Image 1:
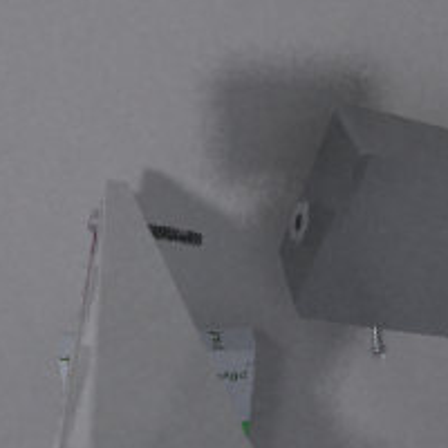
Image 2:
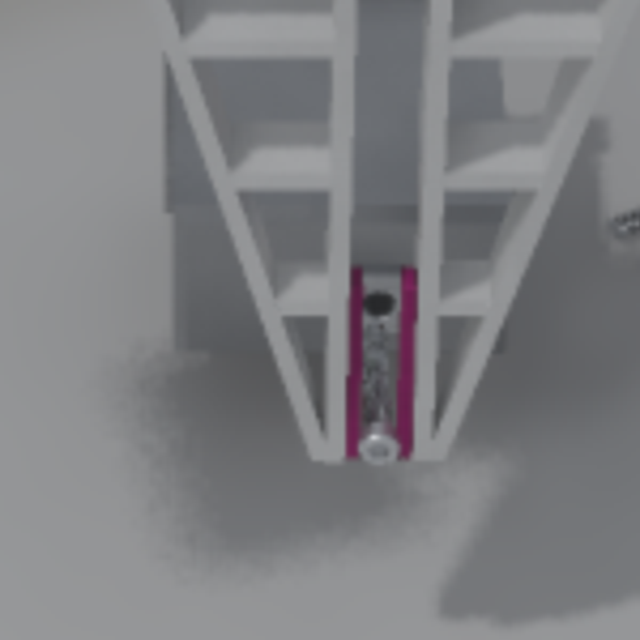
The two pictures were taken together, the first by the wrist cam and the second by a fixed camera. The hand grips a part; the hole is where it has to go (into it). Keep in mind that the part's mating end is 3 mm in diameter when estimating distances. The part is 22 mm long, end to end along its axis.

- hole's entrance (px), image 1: (297, 221)
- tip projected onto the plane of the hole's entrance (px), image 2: (367, 198)
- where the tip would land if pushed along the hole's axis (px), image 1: (317, 260)

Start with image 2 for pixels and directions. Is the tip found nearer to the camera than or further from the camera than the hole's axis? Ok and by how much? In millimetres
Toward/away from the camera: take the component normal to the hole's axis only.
nearer, 17 mm
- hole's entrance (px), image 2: (378, 305)
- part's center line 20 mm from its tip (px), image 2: (378, 439)
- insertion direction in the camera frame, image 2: [-0.03, -0.63, 0.78]
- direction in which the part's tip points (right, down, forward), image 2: [-0.03, -0.63, 0.78]
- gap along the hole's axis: 25 mm
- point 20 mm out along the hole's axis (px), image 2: (384, 409)
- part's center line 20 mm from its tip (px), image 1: (101, 221)

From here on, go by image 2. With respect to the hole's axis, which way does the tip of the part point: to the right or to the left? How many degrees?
0°
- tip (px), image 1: (201, 240)
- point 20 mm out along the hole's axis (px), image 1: (212, 205)
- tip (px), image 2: (373, 328)
